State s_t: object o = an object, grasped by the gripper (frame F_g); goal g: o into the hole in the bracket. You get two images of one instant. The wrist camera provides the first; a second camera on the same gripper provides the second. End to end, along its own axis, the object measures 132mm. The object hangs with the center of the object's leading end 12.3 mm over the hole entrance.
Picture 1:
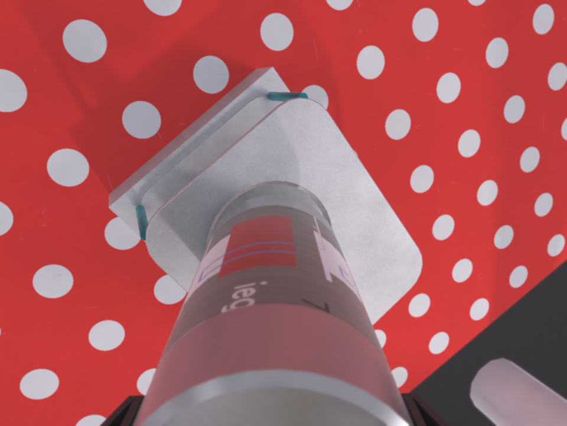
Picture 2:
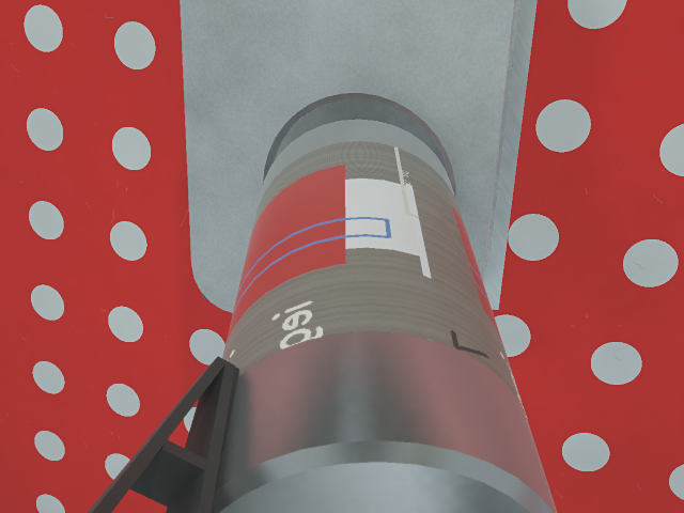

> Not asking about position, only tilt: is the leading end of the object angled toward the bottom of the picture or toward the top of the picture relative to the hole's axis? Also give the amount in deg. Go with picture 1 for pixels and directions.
0°
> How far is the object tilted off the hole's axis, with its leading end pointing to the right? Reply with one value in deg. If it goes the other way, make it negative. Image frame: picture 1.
19
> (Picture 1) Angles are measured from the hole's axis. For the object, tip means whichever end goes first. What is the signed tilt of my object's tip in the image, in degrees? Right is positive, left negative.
19°
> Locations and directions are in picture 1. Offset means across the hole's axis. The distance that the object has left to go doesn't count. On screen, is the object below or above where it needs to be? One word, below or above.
below
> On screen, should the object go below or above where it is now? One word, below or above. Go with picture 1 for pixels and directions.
above
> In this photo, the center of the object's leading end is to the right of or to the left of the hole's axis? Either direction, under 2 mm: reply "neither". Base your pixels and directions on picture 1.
left
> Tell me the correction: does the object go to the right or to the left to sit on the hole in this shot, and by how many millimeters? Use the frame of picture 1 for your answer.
To the right, 3.6 millimeters
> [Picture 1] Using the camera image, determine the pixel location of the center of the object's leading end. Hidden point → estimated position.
[273, 257]
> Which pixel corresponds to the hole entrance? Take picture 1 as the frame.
[272, 246]
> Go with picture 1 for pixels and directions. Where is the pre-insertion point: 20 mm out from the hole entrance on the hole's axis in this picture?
[286, 260]
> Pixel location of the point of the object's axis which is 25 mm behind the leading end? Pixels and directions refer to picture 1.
[273, 279]
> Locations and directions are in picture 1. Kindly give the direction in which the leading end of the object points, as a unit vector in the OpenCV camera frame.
[-0.02, -0.28, 0.96]
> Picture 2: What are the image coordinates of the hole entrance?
[356, 194]
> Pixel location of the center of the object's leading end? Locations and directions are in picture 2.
[356, 209]
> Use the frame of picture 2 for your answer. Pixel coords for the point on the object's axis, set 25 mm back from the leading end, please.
[358, 248]
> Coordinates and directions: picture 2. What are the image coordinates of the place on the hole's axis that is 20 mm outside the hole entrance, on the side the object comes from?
[340, 209]
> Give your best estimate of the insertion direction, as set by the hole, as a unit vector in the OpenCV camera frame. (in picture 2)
[0.26, -0.32, 0.91]
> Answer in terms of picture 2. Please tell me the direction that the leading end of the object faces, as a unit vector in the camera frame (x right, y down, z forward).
[0.00, -0.52, 0.85]
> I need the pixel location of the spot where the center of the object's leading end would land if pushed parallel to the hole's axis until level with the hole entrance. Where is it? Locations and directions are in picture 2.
[365, 200]
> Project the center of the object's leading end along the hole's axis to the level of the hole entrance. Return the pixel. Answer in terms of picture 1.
[265, 248]
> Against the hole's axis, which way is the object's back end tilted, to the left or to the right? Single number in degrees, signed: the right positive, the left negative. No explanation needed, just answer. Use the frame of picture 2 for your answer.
15
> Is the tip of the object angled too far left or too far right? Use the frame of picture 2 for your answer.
Too far left
